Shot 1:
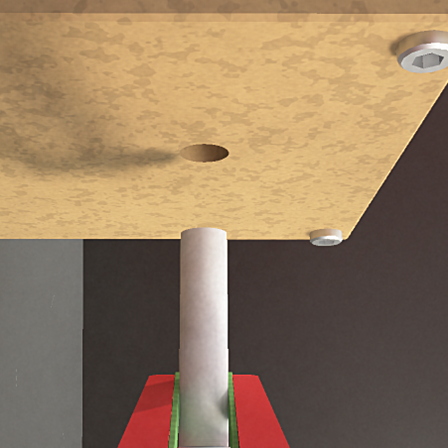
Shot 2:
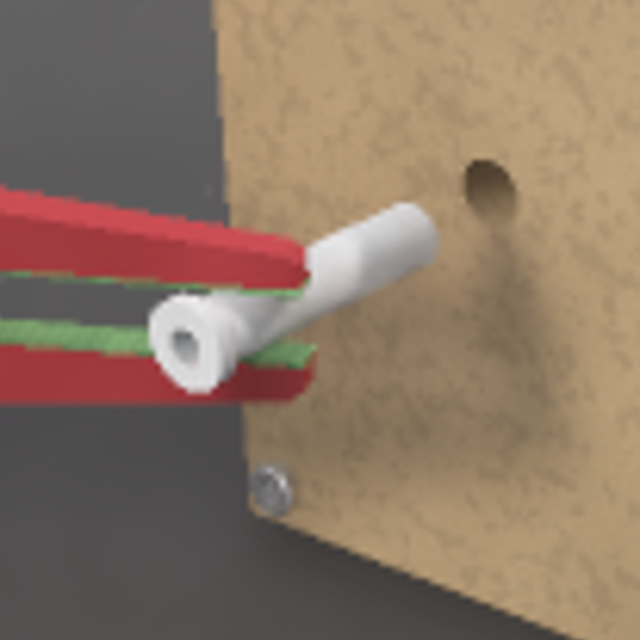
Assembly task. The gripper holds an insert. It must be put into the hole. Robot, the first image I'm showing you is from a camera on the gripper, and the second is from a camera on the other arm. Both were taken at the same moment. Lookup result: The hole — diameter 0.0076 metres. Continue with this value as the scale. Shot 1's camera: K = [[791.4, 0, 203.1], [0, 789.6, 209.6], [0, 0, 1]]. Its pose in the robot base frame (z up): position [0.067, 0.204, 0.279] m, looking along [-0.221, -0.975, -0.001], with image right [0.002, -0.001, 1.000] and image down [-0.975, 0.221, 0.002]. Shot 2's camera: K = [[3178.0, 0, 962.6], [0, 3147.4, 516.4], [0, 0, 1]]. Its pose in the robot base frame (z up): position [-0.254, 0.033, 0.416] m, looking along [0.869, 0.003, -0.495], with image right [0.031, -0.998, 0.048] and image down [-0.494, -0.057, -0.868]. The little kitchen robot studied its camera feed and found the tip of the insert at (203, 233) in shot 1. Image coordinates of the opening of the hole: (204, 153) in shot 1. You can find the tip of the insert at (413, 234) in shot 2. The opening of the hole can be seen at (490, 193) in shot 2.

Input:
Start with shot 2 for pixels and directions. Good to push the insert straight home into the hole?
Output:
Yes. It's lined up and straight, so push it straight in.
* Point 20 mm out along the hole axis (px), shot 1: (203, 282)
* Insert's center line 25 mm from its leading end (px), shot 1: (203, 407)
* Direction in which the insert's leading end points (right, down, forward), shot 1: [0.00, -0.95, 0.30]
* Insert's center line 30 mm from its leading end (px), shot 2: (202, 338)
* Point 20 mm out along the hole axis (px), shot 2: (361, 257)
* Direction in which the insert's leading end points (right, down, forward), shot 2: [0.53, -0.40, 0.75]
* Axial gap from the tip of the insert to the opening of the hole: 12.6 mm
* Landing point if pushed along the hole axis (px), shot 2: (493, 194)
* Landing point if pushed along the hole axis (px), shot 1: (203, 154)
